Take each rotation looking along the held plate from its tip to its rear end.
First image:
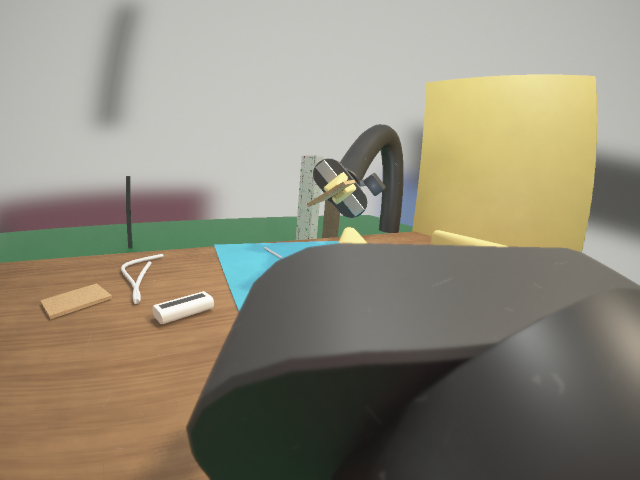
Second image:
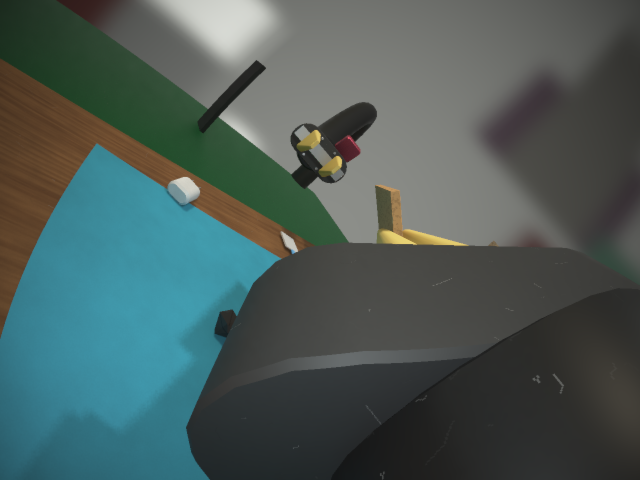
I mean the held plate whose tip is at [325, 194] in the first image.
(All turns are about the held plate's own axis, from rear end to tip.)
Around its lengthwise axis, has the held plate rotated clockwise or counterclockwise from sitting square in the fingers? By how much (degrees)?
clockwise, 8 degrees
